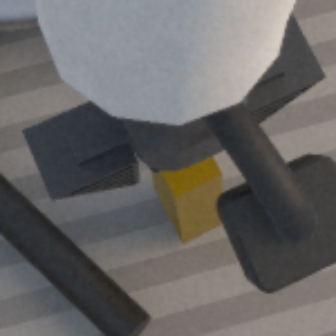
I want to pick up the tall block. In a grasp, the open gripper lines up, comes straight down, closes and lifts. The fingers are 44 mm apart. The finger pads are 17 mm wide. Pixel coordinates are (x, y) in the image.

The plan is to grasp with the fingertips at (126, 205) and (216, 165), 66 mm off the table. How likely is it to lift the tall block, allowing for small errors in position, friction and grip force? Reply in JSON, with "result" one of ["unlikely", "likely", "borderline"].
{"result": "likely"}
